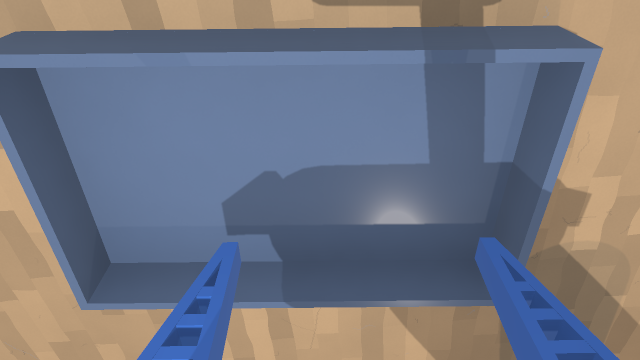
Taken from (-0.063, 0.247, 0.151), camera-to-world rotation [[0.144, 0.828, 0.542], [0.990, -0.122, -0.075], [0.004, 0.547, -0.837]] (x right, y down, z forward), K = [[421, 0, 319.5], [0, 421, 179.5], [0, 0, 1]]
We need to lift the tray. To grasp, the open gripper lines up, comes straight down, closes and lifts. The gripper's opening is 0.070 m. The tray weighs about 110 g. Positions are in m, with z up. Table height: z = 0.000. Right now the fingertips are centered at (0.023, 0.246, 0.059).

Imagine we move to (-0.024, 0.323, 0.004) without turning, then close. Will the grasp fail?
Yes.
